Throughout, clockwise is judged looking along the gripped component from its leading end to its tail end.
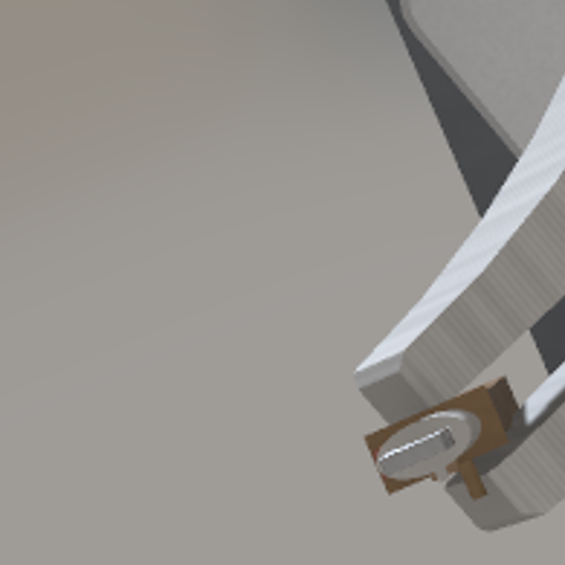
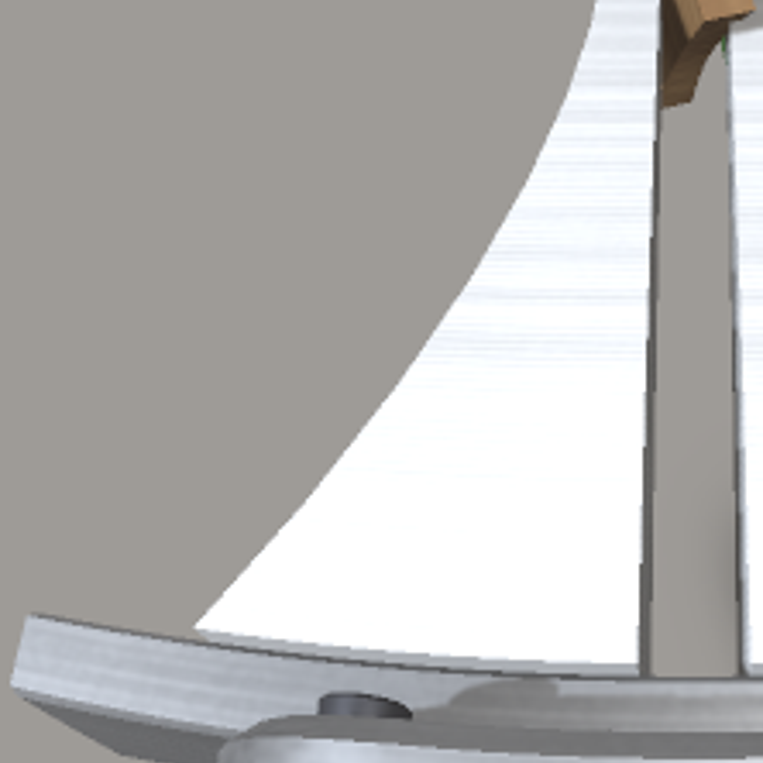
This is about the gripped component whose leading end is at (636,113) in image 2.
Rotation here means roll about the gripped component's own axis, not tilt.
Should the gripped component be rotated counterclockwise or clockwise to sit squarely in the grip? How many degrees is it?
counterclockwise, 16°
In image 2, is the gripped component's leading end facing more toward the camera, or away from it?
away
